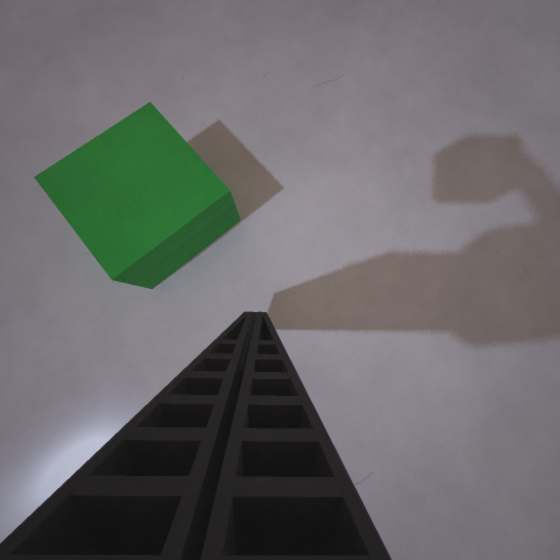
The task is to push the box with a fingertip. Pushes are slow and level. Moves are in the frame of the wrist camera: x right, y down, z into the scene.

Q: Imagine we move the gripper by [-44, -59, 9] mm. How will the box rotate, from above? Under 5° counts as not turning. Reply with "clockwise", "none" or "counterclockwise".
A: counterclockwise
